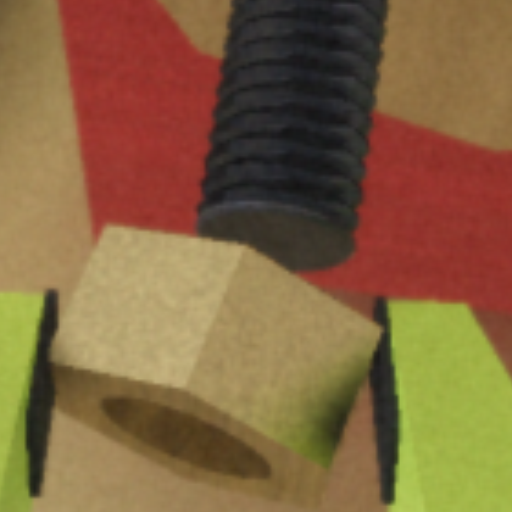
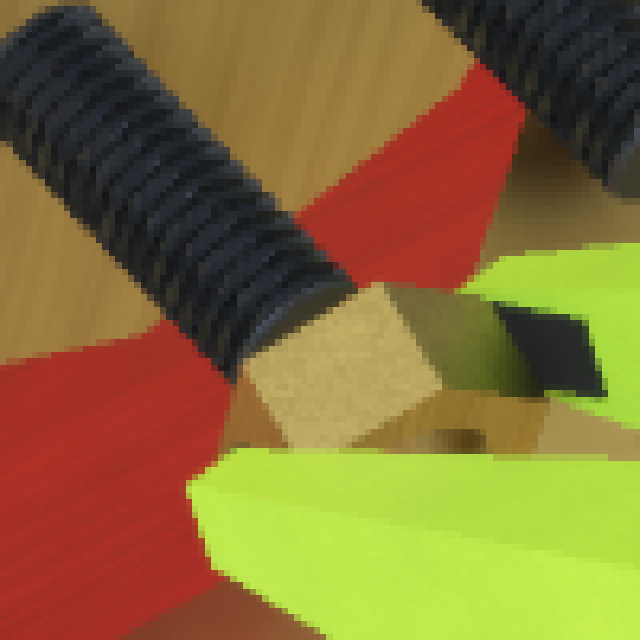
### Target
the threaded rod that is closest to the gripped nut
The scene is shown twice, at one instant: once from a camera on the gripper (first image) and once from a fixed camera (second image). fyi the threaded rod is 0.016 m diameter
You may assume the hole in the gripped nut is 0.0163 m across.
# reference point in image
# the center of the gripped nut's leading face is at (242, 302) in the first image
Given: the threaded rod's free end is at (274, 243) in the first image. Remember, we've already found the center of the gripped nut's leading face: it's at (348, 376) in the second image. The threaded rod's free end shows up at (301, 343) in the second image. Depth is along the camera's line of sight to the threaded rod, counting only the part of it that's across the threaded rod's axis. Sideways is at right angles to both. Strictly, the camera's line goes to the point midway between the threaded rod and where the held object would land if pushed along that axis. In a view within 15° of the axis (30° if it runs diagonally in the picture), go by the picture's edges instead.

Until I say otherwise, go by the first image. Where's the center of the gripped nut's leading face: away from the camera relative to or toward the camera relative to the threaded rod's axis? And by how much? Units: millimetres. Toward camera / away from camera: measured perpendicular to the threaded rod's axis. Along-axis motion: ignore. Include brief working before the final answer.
The first image: leading end at (242, 302), threaded rod at (274, 243)
The second image: leading end at (348, 376), threaded rod at (301, 343)
Let g be the gap along the axis, d the offset away from the first image's camera, and s the offset to the right in the first image
s ≈ -2.1 mm
In the first image it looks 5.7 mm out along the axis: 0.93 g + 0.37 d = 5.7
In the second image it looks 1.1 mm across the axis (right is positive): -0.57 d + 0.82 s = 1.1
Solving: g = 8.1 mm, d = -5.0 mm
Answer: toward, 5.0 mm
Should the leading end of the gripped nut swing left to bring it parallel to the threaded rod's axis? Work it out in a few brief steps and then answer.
Leading end at (242, 302)
10 mm back along its center line: (201, 401)
If it were straight, that would be at (226, 408)
The difference has a component of 25.9 px left
At about 11.36 px/mm, that's 25.9 / 11.36 = 2.3 mm
Its back end leans asin(2.3 / 10) = 13° that way, so its leading end points right
Answer: yes
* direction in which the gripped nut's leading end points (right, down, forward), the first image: [0.36, -0.86, 0.37]
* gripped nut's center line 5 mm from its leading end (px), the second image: (371, 415)
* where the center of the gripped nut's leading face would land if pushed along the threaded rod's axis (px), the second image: (294, 319)
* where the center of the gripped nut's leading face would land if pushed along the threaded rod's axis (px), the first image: (255, 220)
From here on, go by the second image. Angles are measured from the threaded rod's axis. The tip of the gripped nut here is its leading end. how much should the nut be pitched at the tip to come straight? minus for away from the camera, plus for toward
+7°
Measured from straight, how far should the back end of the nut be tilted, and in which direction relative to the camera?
7°, away from the camera
